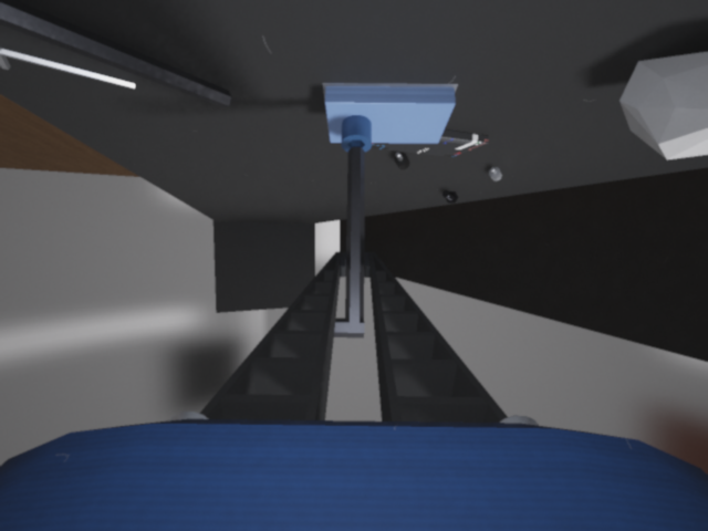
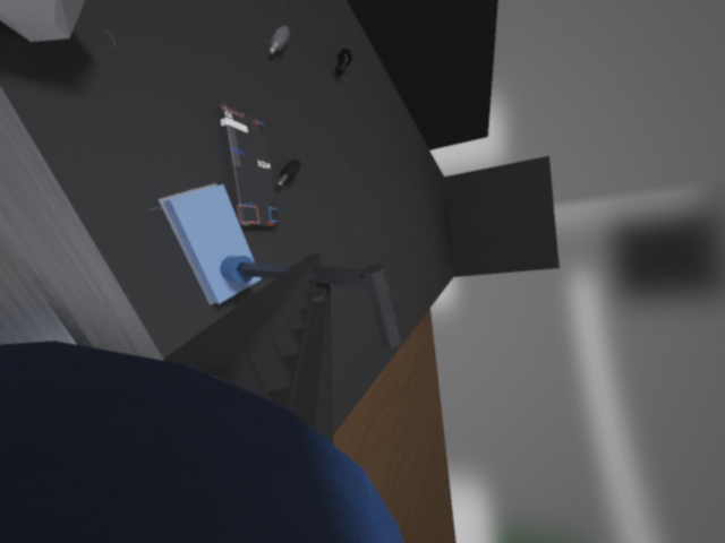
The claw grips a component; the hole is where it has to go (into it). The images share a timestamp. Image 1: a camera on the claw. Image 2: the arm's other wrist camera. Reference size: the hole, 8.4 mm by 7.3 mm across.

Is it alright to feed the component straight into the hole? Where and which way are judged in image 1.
Yes. It's lined up and straight, so slide it straight in.
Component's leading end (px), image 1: (356, 150)
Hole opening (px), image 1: (356, 144)
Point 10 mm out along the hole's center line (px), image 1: (356, 164)
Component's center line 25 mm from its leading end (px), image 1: (355, 200)
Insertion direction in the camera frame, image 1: [0.01, -0.98, 0.22]
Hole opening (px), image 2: (243, 269)
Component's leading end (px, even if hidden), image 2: (246, 269)
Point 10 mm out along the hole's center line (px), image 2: (254, 270)
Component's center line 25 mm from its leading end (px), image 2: (277, 271)
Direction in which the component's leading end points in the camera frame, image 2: [-0.79, -0.05, 0.61]
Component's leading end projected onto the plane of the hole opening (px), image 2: (243, 269)
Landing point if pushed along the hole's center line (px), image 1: (356, 144)

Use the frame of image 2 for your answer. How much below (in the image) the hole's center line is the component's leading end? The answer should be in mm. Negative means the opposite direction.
-0.1
